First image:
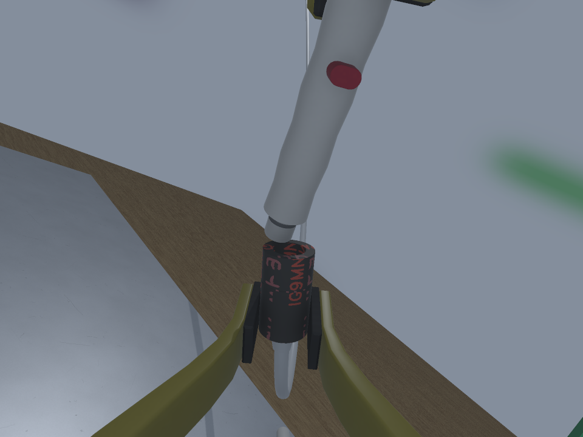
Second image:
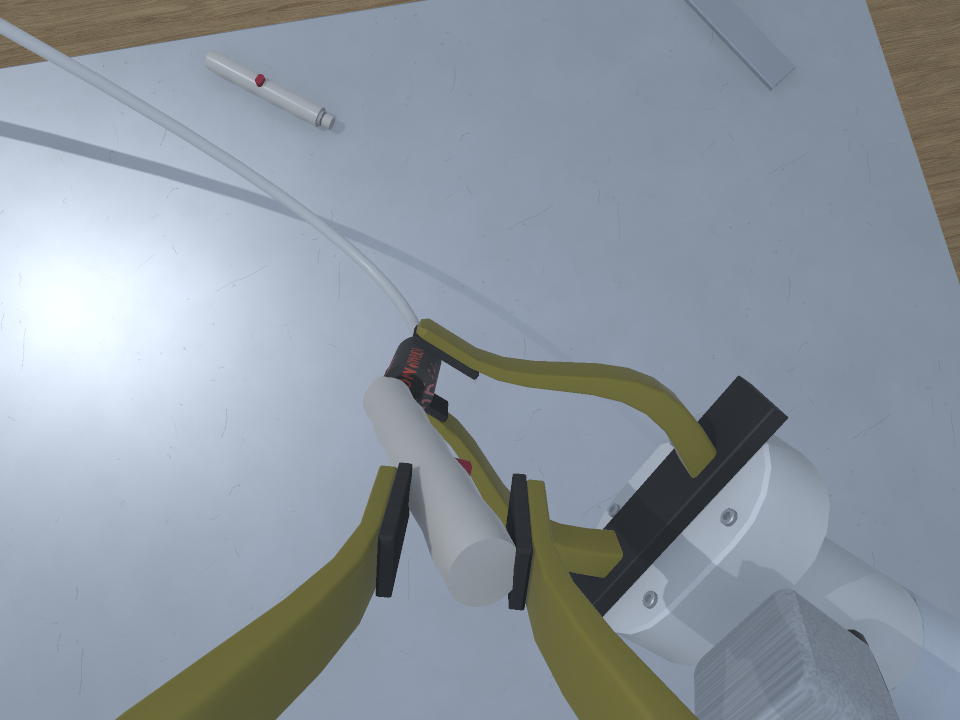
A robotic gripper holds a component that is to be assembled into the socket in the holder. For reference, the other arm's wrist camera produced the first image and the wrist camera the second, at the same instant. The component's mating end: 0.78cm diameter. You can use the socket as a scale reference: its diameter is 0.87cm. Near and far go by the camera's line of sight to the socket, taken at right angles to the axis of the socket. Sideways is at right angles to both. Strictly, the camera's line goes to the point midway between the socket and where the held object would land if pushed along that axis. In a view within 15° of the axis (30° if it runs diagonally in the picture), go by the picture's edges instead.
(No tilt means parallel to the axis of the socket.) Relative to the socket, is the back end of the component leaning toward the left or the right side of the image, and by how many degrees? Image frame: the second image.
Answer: Toward the right side, 18 degrees

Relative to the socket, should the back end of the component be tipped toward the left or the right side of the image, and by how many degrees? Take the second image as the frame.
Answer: Toward the left side, 18 degrees

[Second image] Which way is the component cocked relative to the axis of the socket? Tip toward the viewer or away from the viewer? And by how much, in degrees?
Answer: 10° away

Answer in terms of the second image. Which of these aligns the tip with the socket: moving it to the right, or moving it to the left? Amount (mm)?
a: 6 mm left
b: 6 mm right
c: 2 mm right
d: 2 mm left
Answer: b

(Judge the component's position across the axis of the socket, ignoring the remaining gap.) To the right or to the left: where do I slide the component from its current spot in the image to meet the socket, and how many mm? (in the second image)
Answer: To the right, 6 mm
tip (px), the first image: (277, 234)
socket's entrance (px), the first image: (289, 248)
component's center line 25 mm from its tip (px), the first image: (306, 151)
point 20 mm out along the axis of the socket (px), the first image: (294, 172)
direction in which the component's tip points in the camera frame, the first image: [-0.28, 0.80, 0.53]
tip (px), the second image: (381, 390)
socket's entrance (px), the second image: (408, 389)
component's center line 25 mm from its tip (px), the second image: (402, 427)
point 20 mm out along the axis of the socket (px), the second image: (396, 423)
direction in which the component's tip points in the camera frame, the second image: [-0.32, -0.28, 0.91]
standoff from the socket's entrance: 2 mm
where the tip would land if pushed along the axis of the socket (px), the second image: (382, 387)
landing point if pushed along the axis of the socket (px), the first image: (277, 240)

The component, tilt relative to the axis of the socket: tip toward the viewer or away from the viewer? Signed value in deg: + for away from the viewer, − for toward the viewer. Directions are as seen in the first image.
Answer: 16

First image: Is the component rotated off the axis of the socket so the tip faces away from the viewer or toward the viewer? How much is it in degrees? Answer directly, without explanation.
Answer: 16° away

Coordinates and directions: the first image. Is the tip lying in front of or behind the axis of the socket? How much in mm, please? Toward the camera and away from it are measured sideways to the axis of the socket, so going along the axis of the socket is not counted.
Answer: 6 mm behind

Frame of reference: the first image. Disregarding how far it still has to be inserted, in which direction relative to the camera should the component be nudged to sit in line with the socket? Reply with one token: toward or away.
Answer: toward
